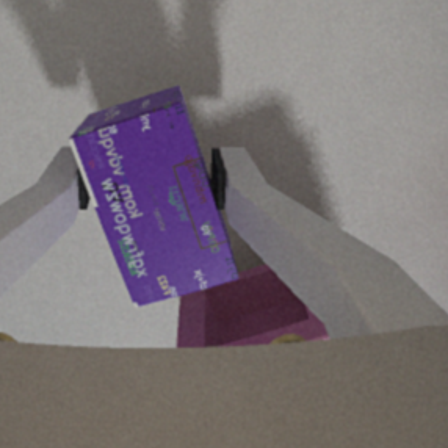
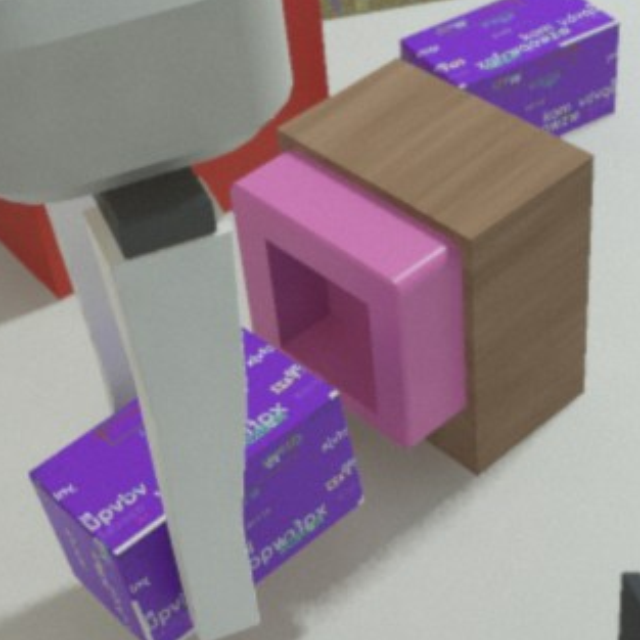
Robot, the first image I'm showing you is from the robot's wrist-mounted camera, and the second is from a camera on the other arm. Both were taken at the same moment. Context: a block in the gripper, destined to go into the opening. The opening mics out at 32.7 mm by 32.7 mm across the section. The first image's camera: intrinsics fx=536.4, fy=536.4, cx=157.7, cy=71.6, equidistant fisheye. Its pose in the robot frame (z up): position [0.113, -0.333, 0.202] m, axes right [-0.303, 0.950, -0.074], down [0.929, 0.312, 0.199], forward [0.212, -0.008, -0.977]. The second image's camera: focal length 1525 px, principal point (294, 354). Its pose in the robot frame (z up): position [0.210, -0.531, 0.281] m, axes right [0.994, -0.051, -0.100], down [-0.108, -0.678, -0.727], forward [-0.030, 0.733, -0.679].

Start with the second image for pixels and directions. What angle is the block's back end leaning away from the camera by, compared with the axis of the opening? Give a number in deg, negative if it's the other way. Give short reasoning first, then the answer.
Tip at (304, 412)
50 mm back along its center line: (111, 552)
If it were straight, that would be at (113, 547)
The difference has a component of 5.4 px away from the camera
At about 1.45 px/mm, that's 5.4 / 1.45 = 3.7 mm
Its back end leans asin(3.7 / 50) = 4° that way, so its tip points towards the camera
=> 4
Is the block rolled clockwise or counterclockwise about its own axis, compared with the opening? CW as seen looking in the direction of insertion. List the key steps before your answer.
Across its tip, its midline runs from (260, 380) to (351, 445)
Matched to the opening, that would run from (259, 376) to (352, 449)
So it's rolled about 4° counterclockwise
=> counterclockwise
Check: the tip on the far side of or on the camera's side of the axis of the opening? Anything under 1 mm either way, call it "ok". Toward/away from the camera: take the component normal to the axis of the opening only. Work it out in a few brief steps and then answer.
The second image: tip at (304, 412), opening at (321, 327)
The first image: tip at (185, 270), opening at (252, 304)
Let g be the gap along the axis, d the offset away from the second image's camera, and s the offset downward in the second image
s ≈ 12.8 mm
In the second image it looks 12.8 mm out along the axis: 0.89 g + 0.46 d - 0.01 s = 12.8
In the first image it looks -15.7 mm across the axis (right is positive): 0.74 d - 0.67 s = -15.7
Solving: g = 19.5 mm, d = -9.6 mm
=> camera's side
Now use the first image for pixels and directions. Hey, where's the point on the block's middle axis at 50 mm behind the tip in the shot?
(133, 123)
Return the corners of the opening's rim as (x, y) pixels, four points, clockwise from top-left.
(204, 290), (293, 262), (309, 318), (204, 349)
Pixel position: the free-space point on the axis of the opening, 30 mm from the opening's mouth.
(223, 229)
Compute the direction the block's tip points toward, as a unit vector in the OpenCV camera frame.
[0.32, 0.94, 0.10]
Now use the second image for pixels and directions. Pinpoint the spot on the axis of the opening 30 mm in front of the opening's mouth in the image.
(216, 398)
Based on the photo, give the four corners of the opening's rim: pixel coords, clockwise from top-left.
(264, 238), (368, 304), (378, 415), (280, 347)
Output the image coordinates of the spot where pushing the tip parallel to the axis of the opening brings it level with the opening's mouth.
(372, 364)
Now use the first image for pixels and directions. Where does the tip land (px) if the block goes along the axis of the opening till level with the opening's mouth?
(205, 315)
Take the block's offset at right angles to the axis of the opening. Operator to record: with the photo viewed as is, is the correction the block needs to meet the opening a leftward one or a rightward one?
Rightward
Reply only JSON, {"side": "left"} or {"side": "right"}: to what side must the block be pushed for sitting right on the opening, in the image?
{"side": "right"}
